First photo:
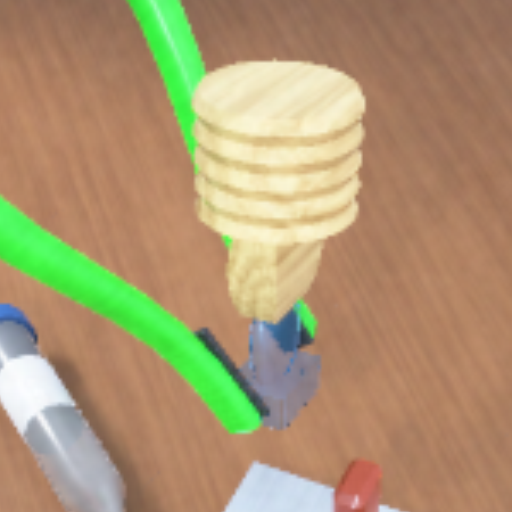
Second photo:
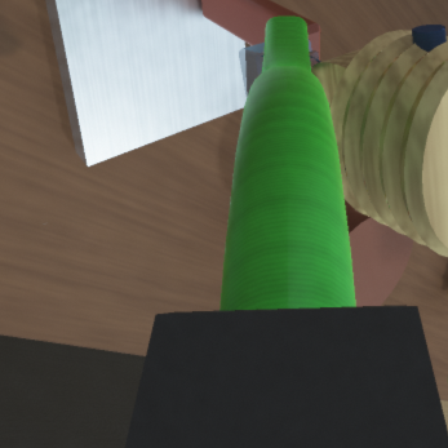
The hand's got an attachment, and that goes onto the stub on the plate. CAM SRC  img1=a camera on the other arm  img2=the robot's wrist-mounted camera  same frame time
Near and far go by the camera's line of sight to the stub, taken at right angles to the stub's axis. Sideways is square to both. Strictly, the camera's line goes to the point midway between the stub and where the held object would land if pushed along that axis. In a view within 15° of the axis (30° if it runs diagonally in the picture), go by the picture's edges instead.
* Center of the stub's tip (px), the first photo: (357, 477)
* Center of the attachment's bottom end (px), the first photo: (273, 401)
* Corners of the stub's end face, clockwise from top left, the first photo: (357, 458), (375, 464), (357, 497), (339, 491)
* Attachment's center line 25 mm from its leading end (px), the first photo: (275, 305)
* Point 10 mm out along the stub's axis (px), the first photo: (358, 451)
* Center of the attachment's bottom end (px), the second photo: (271, 84)
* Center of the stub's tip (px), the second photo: (312, 51)
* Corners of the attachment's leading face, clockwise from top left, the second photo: (237, 49), (291, 34), (303, 116), (252, 135)
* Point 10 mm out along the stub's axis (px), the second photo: (334, 63)
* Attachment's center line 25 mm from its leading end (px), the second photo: (329, 103)
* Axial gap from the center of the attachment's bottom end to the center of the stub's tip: 14.0 mm
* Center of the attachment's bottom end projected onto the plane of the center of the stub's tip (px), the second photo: (242, 65)
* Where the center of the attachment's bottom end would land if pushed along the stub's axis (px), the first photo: (275, 440)

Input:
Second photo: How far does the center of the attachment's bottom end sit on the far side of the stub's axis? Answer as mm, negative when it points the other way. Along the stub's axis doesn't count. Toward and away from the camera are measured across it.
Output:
-21.3

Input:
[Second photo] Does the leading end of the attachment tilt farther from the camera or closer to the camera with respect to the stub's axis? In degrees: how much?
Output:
11.2° farther

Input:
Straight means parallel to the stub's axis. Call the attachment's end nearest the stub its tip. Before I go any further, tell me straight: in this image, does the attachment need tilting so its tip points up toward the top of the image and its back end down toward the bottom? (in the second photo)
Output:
Yes

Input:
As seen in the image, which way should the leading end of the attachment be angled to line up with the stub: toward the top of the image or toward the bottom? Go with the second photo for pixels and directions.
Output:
top

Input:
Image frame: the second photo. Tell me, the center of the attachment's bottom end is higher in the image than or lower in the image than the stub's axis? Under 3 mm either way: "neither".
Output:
Lower

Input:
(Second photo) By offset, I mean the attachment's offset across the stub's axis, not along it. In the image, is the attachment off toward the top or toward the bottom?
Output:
Bottom

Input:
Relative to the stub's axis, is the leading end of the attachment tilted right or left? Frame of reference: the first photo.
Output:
Left
